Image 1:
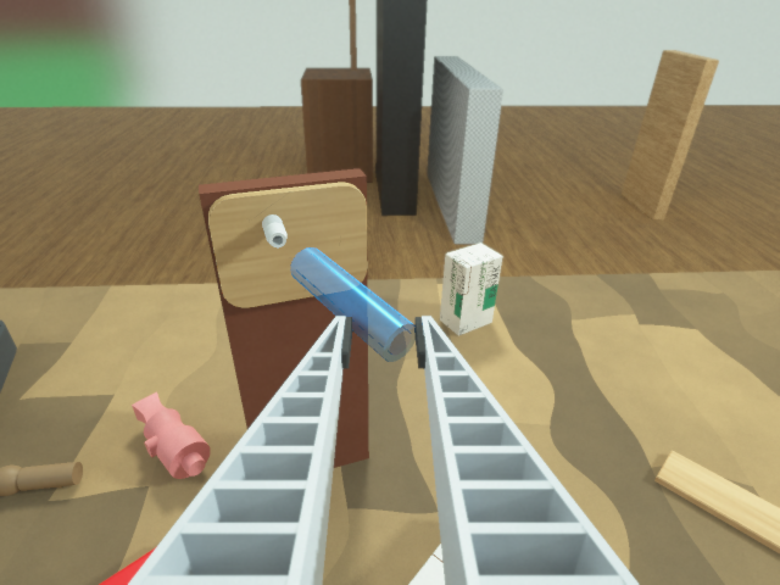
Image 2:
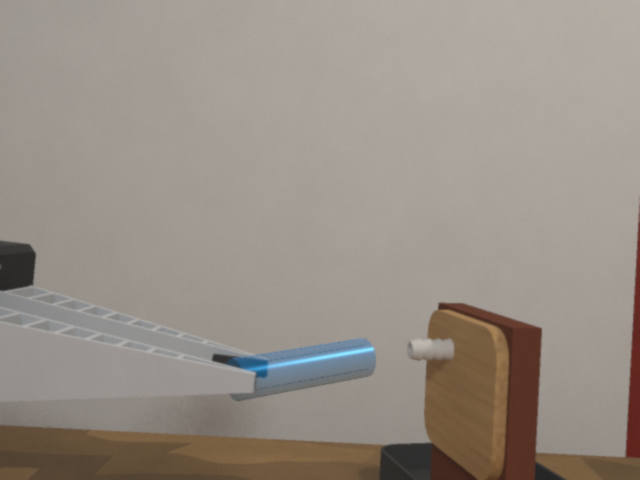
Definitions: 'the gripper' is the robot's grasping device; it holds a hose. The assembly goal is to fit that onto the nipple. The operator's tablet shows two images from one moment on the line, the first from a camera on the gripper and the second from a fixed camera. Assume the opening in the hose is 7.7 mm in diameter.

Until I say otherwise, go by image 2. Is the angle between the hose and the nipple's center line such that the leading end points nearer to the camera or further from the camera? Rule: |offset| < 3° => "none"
further

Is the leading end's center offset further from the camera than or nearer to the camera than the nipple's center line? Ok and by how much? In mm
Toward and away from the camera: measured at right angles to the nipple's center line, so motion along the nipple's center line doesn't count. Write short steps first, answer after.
Image 2: leading end at [365, 357], nipple at [409, 349]
Image 1: leading end at [306, 263], nipple at [278, 240]
Let g be the gap along the axis, d the offset away from image 2's camera, and s the offset downward in image 2
s ≈ 2.4 mm
In image 2 it looks 14.0 mm out along the axis: 0.95 g + 0.32 d = 14.0
In image 1 it looks 5.9 mm across the axis (right is positive): -1.0 d - 0.02 s = 5.9
Solving: g = 16.7 mm, d = -5.9 mm
Final answer: nearer, 5.9 mm

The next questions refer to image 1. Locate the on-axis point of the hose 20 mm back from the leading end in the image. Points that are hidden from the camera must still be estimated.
[342, 294]

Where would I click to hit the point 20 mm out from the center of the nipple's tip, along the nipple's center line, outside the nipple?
[287, 268]

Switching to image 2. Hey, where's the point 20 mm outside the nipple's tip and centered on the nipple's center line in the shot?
[350, 349]

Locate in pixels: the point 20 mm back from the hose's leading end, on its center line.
[311, 366]

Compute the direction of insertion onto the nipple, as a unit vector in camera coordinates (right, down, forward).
[0.97, 0.03, 0.22]

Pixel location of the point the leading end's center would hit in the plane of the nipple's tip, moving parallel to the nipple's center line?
[416, 357]

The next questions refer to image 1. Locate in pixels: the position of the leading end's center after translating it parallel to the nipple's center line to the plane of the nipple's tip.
[296, 241]
